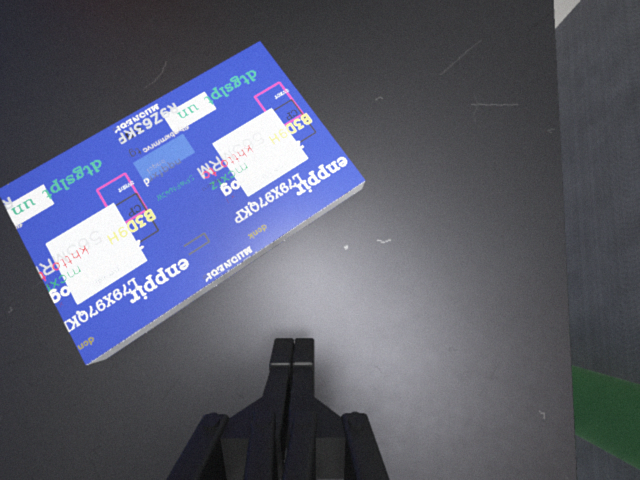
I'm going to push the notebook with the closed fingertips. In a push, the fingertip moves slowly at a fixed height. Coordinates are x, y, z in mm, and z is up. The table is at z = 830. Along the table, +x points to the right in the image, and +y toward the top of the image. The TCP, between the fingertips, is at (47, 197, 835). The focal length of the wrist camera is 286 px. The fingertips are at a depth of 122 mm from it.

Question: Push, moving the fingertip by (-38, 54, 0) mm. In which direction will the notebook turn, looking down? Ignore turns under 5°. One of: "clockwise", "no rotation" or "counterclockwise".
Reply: no rotation

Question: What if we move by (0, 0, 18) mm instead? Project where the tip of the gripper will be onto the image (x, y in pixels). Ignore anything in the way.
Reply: (291, 368)

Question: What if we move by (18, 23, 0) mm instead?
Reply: (337, 303)
